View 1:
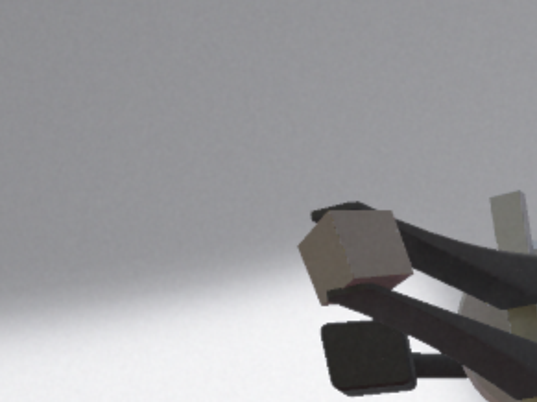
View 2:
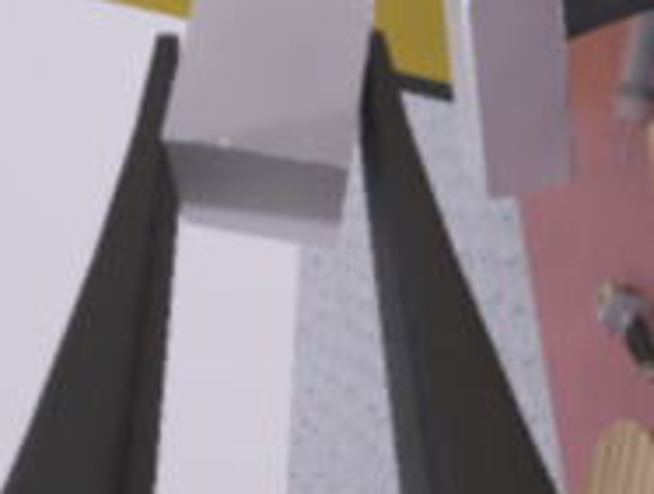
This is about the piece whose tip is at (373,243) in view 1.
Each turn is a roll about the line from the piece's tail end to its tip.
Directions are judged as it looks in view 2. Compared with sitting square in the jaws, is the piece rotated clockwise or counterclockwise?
clockwise
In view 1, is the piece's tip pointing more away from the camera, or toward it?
toward
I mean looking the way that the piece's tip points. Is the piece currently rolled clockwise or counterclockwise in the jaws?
clockwise
